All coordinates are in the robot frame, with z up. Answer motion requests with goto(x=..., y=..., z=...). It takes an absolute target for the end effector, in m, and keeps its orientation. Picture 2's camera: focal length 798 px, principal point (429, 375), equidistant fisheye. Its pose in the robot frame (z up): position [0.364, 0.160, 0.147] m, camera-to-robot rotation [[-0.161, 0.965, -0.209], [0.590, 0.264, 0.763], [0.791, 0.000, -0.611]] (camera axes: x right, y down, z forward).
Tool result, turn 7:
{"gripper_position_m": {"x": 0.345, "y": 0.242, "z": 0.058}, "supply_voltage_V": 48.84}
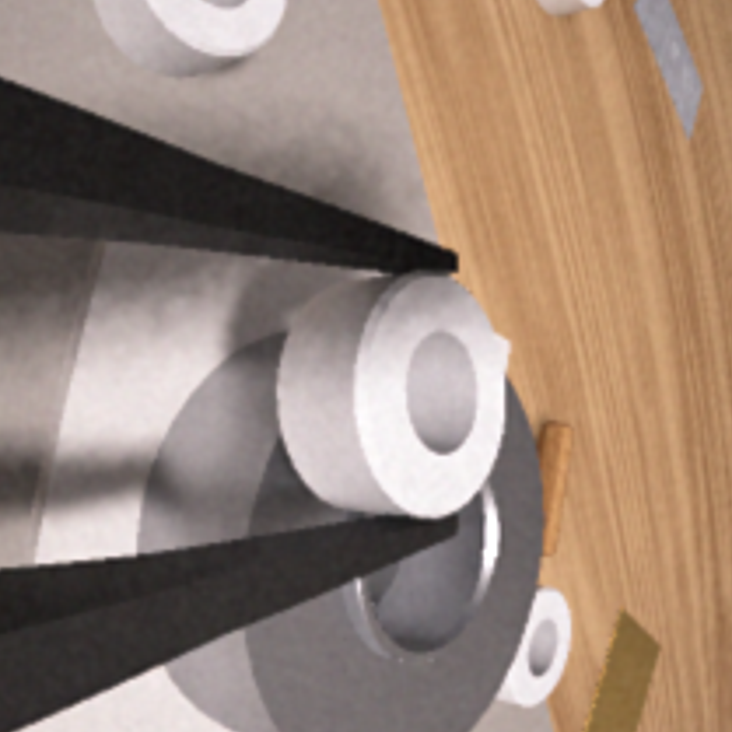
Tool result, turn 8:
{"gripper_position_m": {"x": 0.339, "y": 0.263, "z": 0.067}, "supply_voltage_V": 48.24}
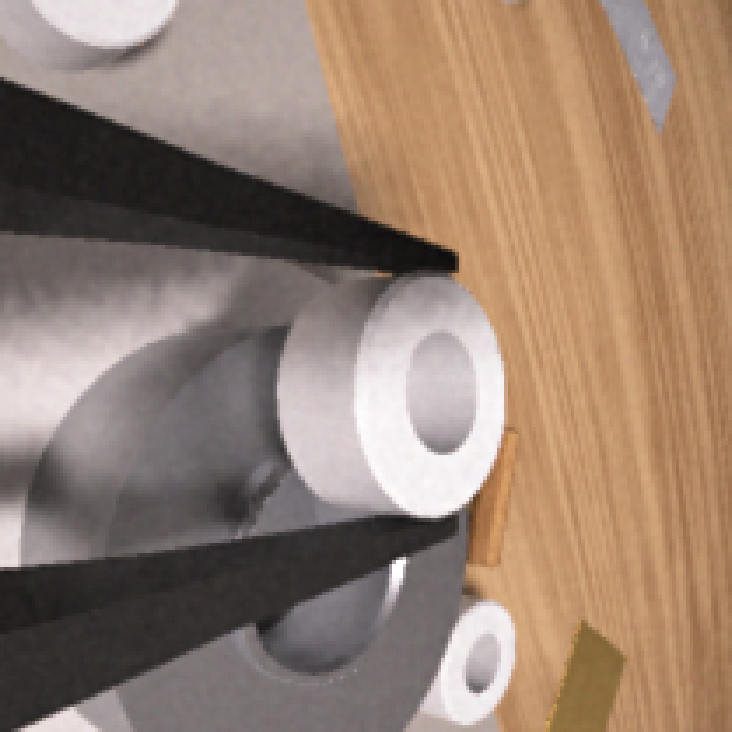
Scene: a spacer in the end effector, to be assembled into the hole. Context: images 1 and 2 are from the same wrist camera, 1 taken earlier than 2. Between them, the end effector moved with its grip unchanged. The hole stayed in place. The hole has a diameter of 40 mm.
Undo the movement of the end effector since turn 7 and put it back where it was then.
goto(x=0.345, y=0.242, z=0.058)

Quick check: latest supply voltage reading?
48.24 V
